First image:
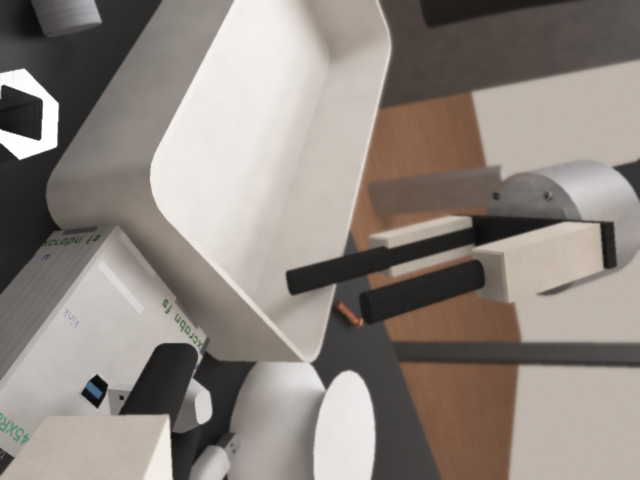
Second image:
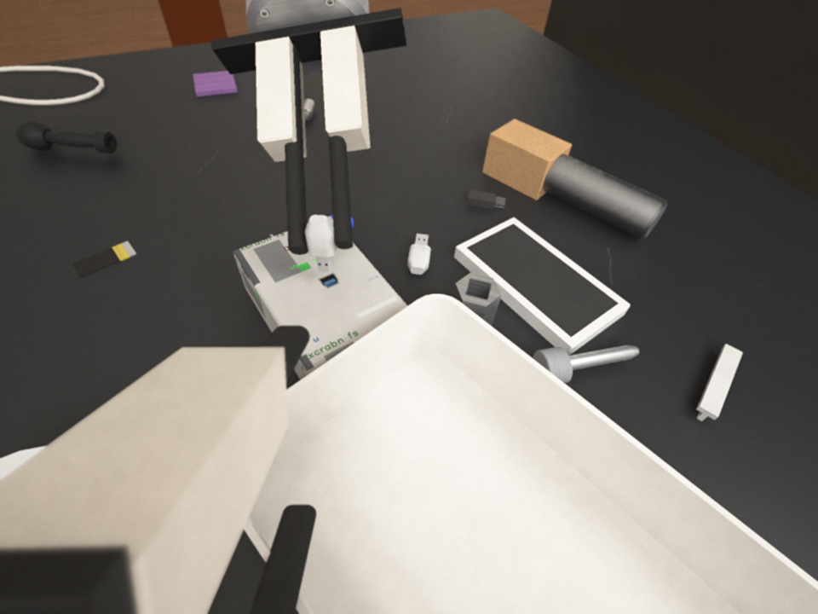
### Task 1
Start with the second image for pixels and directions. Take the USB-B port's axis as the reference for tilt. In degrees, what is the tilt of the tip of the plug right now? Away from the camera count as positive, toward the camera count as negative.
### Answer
-2°

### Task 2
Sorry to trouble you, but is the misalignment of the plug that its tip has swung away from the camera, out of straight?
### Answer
No

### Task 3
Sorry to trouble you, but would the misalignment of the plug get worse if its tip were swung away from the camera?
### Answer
No

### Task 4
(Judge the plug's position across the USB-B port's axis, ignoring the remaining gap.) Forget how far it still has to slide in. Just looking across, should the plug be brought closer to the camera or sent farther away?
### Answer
closer

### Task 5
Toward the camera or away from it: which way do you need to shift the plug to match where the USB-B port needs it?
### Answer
Toward

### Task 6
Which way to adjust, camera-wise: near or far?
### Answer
Near.

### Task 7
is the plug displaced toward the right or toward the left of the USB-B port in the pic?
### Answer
toward the left

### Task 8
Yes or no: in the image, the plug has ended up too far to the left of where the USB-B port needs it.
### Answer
Yes

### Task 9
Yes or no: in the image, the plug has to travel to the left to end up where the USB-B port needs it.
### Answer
No

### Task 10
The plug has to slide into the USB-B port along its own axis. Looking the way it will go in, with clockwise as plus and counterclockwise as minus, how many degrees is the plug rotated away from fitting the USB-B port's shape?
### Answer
+37°
